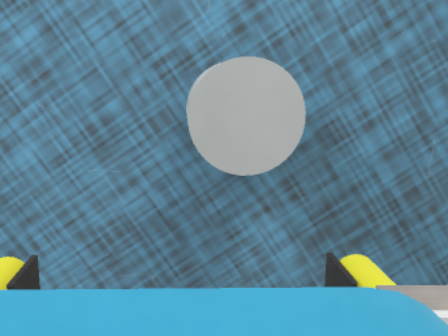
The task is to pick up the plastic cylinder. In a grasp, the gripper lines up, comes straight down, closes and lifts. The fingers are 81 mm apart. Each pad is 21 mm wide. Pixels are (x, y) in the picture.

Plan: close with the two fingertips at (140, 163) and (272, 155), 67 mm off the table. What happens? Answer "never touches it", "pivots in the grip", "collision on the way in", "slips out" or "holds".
collision on the way in
